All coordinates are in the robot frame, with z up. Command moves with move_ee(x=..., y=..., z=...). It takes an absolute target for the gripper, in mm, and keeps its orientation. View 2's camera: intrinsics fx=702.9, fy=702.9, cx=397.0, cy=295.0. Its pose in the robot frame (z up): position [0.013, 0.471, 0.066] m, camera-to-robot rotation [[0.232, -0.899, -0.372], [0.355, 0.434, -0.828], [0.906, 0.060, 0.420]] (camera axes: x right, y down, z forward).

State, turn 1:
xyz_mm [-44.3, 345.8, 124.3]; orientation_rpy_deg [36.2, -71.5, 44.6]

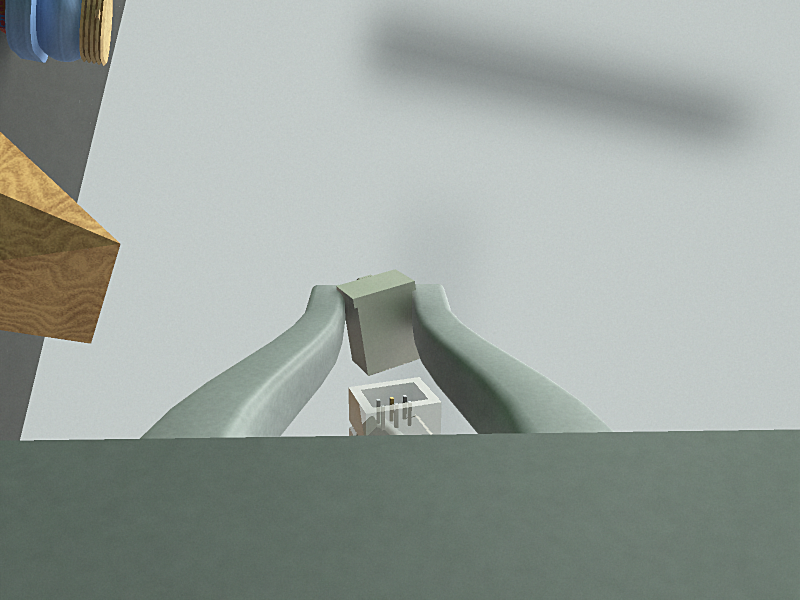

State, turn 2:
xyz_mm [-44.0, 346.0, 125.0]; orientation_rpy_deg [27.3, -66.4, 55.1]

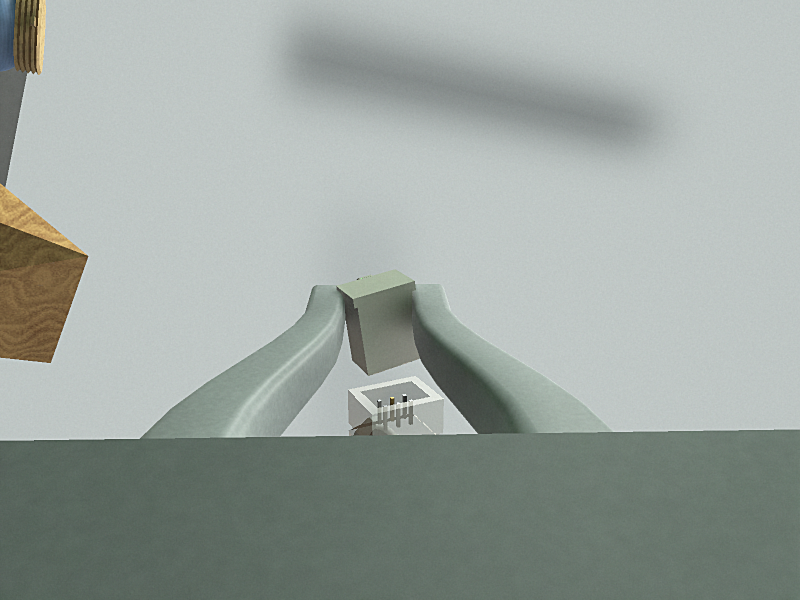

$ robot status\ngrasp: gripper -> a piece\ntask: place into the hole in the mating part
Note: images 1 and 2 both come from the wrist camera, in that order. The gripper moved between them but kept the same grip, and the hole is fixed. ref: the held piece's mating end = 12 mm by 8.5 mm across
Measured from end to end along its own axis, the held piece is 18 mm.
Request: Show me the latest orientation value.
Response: [27.3, -66.4, 55.1]
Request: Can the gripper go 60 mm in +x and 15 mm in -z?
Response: move_ee(x=16.0, y=346.0, z=110.0)
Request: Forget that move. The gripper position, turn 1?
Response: [-44.3, 345.8, 124.3]
